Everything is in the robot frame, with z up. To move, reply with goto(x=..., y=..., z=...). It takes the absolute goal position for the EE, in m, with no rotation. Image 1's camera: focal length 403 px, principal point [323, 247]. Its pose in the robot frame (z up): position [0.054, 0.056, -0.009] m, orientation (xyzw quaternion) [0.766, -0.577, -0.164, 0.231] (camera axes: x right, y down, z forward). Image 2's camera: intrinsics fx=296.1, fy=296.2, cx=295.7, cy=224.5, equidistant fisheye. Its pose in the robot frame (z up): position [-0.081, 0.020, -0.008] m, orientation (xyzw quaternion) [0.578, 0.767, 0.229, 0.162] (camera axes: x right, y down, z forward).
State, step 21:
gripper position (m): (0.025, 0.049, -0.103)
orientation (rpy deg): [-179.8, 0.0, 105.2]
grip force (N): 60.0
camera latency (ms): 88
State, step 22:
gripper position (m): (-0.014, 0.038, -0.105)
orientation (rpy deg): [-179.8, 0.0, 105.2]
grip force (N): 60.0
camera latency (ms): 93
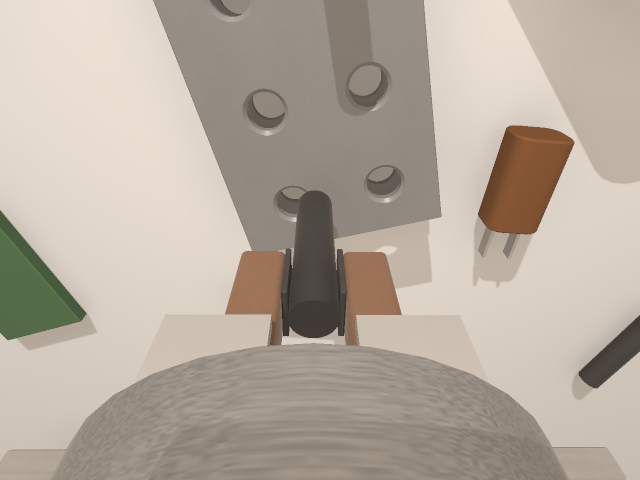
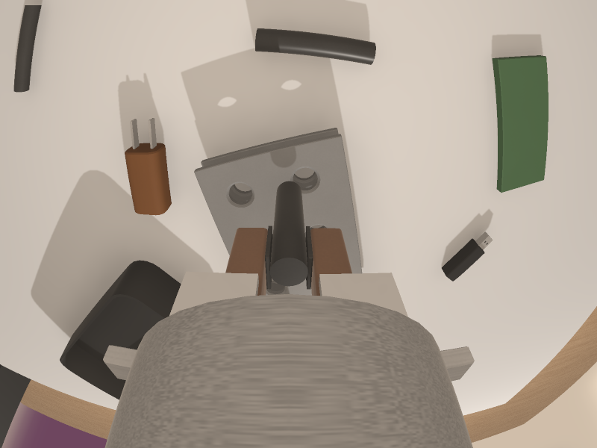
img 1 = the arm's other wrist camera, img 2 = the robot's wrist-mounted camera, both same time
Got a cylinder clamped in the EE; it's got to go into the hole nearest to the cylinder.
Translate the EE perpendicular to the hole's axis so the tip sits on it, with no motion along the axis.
goto(x=-0.020, y=0.046, z=-0.105)
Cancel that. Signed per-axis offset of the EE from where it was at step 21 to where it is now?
(-0.039, -0.011, -0.002)
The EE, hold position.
goto(x=-0.014, y=0.038, z=-0.105)
